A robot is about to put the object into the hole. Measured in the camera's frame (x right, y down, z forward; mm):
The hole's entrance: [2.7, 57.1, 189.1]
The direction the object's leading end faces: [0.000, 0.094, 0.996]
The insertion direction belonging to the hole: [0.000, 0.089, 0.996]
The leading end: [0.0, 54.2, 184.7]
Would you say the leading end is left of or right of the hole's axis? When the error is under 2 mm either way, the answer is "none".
left
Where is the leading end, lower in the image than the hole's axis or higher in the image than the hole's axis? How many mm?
2.5 mm higher
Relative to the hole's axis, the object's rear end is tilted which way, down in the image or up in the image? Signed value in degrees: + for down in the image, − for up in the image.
0
